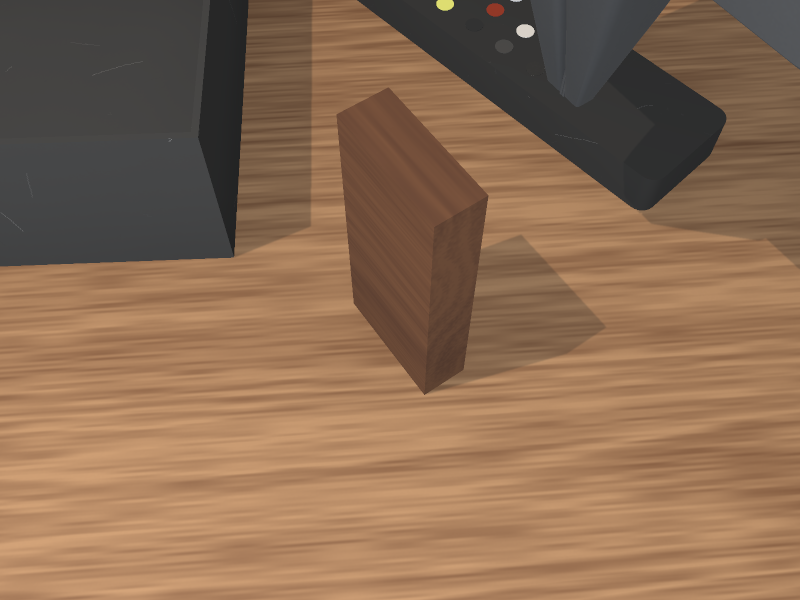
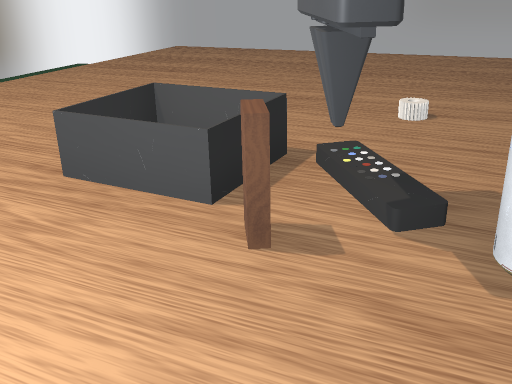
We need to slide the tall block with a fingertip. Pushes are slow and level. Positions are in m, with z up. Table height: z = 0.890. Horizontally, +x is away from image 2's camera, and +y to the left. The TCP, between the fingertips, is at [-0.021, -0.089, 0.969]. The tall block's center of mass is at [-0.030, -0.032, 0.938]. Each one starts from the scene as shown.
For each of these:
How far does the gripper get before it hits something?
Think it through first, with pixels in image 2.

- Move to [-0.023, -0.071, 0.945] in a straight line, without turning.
Path of the gripper's tip: [337, 124] to [311, 159]
Height above the table: 0.079 m to 0.055 m
Nothing is in the way.
Answer: All the way

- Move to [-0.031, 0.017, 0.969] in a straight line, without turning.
Path of the gripper's tip: [337, 124] to [181, 131]
Height above the table: 0.079 m to 0.079 m
After 0.043 m, a finger hits the tall block at [265, 105].
Answer: About 0.043 m
